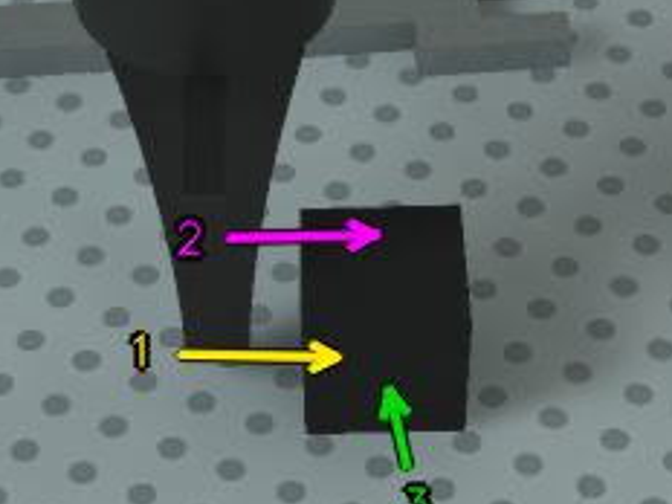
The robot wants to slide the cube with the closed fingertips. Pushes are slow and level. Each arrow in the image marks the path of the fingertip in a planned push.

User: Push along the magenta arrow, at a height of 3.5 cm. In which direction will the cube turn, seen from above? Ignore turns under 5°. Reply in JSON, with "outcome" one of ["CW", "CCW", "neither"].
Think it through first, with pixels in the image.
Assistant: The push goes from (230, 238) to (374, 234).
In the image, it goes mostly right.
The center of mass is at (382, 319). Projected to the push's height, it's at (383, 284).
The push's line passes above the center of mass.
Pushing right, above the center of mass, turns it clockwise.
Answer: {"outcome": "CW"}
